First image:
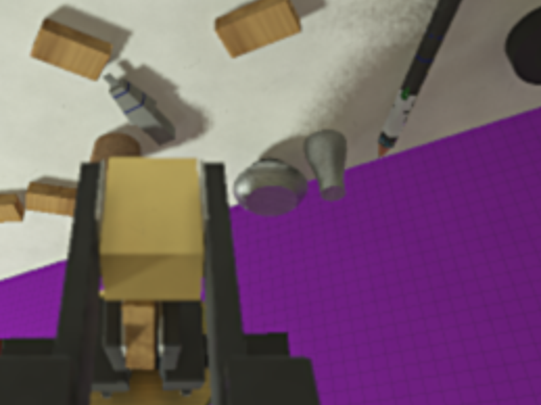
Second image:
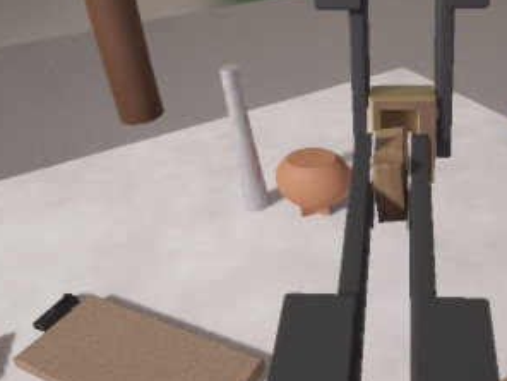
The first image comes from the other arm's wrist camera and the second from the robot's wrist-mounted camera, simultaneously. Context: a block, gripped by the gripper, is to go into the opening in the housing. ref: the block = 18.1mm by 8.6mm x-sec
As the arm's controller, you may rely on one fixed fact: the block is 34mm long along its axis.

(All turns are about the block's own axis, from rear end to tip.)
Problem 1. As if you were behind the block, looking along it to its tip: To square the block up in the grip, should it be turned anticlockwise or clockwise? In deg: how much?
clockwise, 7°
